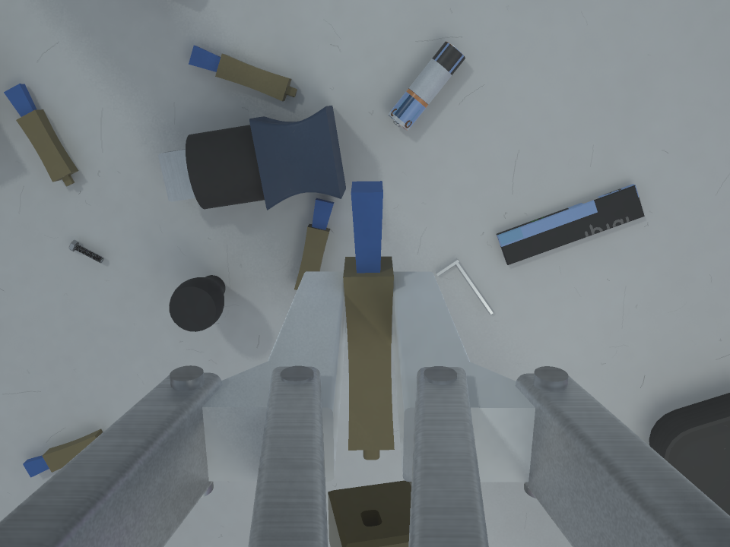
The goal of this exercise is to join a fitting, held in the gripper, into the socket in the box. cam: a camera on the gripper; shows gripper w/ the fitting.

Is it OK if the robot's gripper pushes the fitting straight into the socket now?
Not yet. Roll the fitting 12 deg counterclockwise, as seen from its tail end. Then slide it straight in.
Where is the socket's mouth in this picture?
(371, 518)
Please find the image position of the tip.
(371, 453)
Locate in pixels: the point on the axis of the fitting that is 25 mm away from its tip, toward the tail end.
(369, 352)
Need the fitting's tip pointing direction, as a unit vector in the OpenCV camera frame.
[0.02, 0.95, 0.33]
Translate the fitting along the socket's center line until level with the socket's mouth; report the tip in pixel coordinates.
(371, 517)
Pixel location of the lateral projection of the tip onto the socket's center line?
(371, 454)
